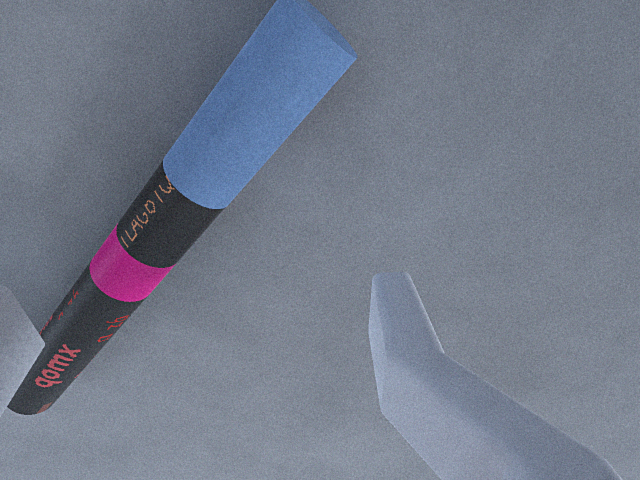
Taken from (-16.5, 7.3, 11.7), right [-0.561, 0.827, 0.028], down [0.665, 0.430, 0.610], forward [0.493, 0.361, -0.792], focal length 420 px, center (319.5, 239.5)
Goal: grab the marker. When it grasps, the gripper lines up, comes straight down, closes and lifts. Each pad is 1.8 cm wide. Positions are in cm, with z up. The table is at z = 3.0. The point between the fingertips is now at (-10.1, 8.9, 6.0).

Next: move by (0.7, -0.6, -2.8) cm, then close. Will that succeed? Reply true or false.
true

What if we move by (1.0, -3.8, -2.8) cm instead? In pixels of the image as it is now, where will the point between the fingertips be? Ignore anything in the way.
(54, 186)

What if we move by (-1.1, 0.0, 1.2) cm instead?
(213, 327)

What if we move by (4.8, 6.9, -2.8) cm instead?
(336, 399)

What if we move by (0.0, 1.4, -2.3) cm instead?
(270, 265)

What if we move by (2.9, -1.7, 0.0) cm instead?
(70, 360)
